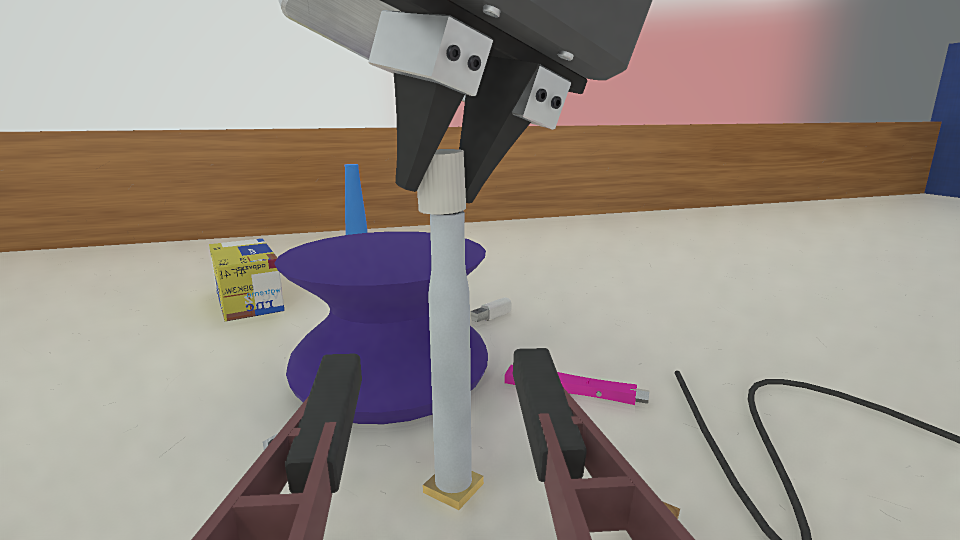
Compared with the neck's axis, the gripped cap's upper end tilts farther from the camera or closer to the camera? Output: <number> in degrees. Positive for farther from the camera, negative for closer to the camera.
-2

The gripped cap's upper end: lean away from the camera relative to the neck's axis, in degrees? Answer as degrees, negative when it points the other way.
-2

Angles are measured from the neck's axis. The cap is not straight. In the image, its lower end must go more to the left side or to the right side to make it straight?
left

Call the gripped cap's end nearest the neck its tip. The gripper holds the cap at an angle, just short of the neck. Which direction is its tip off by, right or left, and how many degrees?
Right, 2 degrees
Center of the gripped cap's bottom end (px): (442, 209)
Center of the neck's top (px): (447, 211)
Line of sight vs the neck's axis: 80°
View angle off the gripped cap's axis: 78°
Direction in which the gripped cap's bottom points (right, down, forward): [0.04, 0.94, 0.33]
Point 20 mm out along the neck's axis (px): (445, 154)
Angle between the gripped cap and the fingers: 21°
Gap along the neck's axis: 1.1 mm
